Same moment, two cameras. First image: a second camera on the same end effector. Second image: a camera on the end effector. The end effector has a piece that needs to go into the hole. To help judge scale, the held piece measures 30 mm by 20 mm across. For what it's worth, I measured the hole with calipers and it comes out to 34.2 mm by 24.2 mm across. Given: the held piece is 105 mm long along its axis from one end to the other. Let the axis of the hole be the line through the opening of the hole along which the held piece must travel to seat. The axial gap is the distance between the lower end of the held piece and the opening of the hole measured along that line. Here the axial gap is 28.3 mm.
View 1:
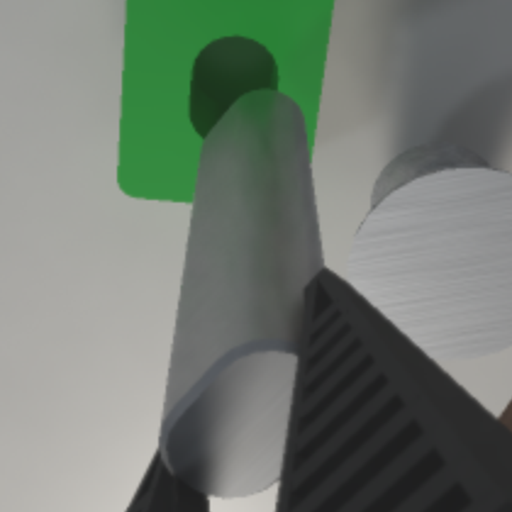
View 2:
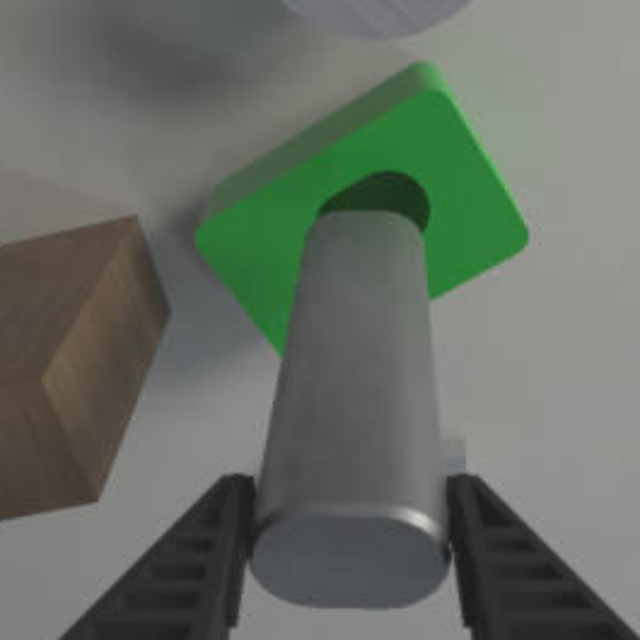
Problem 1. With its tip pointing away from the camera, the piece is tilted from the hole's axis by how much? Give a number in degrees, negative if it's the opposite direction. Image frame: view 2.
-1.7
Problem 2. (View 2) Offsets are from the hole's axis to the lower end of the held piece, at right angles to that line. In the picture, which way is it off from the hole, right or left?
left
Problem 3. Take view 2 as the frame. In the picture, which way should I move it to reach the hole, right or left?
right
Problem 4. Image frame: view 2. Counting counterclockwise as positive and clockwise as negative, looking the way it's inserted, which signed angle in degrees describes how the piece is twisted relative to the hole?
-32.3°
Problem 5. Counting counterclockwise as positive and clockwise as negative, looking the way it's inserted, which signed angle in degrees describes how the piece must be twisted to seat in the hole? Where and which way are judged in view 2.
32.3°
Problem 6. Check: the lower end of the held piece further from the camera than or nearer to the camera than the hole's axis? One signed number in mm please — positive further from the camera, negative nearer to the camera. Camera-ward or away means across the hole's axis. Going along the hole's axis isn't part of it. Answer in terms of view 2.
-4.8
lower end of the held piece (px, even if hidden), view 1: (252, 139)
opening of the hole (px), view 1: (233, 93)
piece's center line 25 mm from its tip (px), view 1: (252, 183)
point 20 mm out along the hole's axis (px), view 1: (231, 123)
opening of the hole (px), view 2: (371, 220)
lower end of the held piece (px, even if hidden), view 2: (363, 245)
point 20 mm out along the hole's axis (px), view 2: (373, 249)
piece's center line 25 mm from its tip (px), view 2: (361, 294)
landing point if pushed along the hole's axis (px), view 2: (362, 204)
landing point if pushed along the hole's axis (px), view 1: (252, 96)
